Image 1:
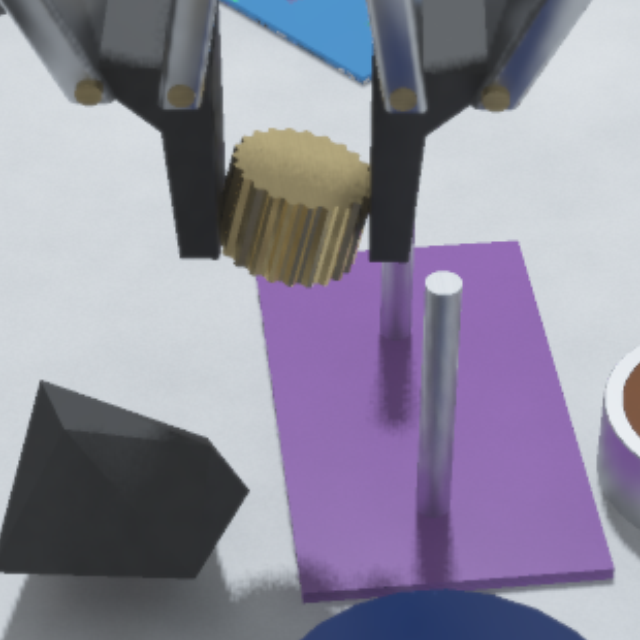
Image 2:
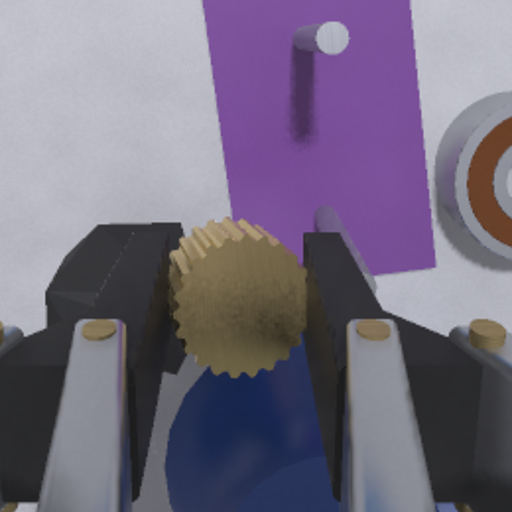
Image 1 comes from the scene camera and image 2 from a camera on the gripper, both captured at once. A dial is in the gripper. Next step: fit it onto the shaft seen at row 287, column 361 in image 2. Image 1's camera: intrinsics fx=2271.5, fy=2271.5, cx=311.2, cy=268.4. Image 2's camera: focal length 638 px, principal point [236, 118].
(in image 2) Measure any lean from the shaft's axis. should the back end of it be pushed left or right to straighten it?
left
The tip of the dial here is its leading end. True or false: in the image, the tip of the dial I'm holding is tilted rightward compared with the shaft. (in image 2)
False
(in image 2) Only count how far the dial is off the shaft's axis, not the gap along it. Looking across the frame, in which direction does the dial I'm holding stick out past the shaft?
To the left.
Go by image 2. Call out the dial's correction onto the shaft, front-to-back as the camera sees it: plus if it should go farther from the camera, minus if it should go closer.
+10.3 mm
